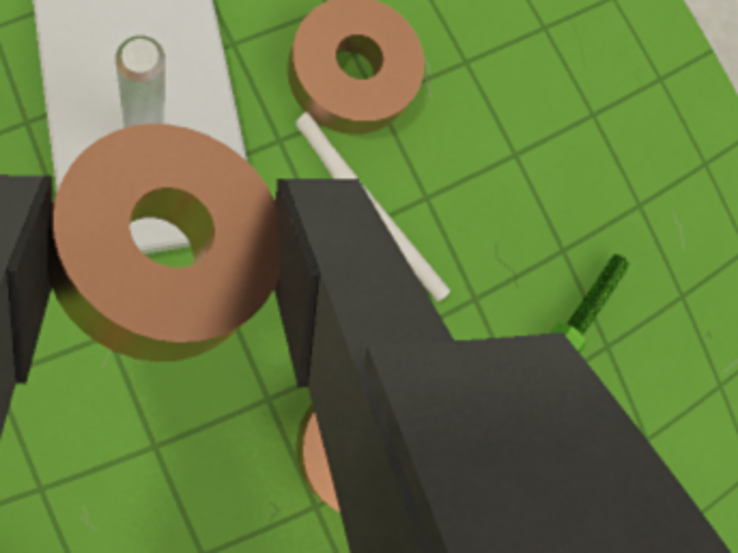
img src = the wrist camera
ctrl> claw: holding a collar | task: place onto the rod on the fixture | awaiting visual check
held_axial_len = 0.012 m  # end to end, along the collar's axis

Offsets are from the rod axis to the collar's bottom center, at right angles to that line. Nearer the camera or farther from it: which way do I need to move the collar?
Farther from it.
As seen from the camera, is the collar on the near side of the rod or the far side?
near
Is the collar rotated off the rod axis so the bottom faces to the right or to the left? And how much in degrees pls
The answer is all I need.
15.4 deg left
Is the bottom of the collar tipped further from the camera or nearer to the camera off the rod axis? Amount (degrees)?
12.1 deg nearer
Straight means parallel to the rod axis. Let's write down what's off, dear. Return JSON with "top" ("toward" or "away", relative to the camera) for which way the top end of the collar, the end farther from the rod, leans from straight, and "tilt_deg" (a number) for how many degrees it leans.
{"top": "away", "tilt_deg": 12.1}
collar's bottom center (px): (154, 255)
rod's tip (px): (140, 55)
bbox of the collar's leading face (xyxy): [43, 158, 257, 362]
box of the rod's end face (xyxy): [122, 39, 158, 72]
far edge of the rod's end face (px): (139, 39)
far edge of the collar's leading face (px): (142, 158)
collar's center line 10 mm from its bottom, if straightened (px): (153, 244)
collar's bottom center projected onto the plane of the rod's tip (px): (154, 265)
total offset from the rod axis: 39.8 mm
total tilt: 19.5 deg
